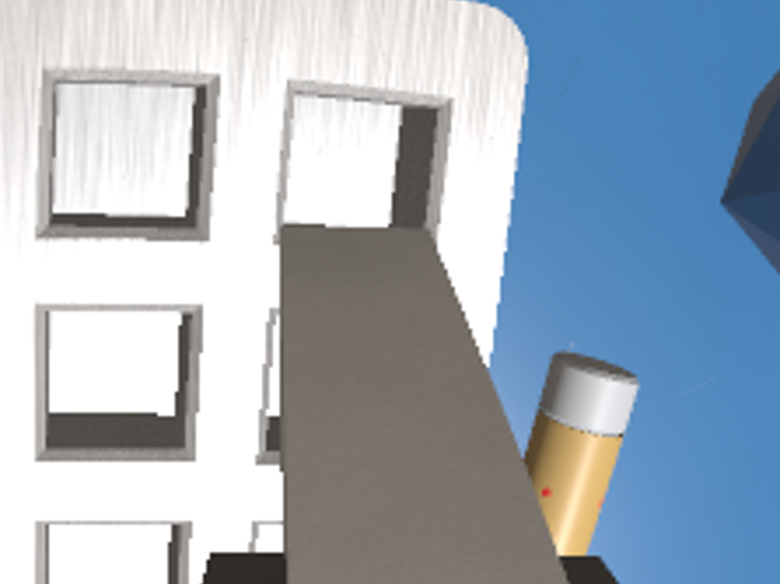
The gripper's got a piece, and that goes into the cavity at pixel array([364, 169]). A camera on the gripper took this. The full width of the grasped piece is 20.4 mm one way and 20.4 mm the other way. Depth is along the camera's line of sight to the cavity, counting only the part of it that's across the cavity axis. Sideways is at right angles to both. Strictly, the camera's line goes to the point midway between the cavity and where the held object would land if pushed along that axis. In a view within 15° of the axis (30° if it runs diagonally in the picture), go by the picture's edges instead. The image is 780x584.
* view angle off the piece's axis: 22°

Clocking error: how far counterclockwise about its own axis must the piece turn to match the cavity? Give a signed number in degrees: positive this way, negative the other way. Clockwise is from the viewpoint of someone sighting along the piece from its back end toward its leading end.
-6

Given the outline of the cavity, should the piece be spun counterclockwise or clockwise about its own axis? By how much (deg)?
6° clockwise

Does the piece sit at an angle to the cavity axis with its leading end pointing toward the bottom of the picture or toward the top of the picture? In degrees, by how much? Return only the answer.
14° up

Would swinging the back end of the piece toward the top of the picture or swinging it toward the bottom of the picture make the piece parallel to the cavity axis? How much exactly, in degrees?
14° up
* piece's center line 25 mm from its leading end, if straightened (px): [400, 330]
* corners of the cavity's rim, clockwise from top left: [297, 91], [442, 107], [426, 246], [285, 235]
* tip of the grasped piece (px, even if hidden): [351, 293]

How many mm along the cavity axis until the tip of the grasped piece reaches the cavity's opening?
Unclear from nearly end-on: probably 3 to 19 mm. A look from the side would settle it.

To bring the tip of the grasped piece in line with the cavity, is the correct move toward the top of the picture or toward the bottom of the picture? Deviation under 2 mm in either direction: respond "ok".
up

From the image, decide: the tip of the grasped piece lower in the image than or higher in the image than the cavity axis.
lower
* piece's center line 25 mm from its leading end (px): [365, 370]
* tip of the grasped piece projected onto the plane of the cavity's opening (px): [342, 286]

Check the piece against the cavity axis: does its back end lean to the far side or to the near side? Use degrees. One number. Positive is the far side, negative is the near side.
-3

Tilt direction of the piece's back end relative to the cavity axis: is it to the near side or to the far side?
near side
